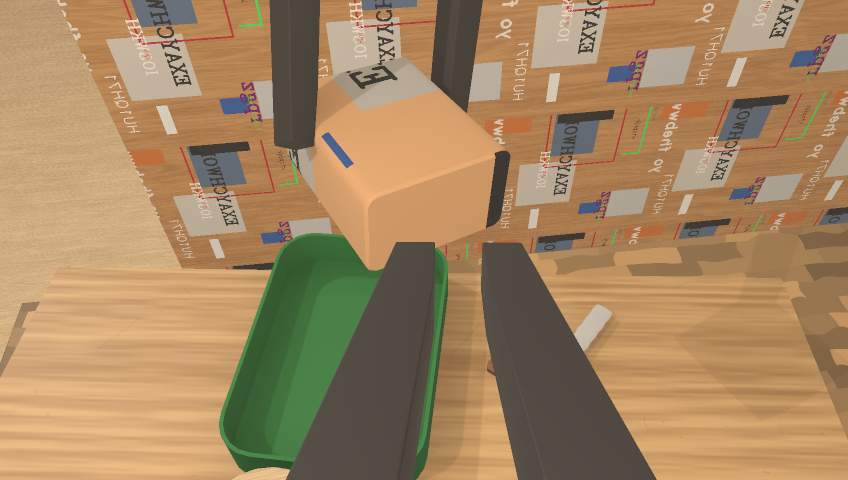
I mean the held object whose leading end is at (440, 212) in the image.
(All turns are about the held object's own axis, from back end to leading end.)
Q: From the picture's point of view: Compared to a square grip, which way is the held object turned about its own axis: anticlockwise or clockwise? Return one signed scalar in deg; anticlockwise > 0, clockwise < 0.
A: 31
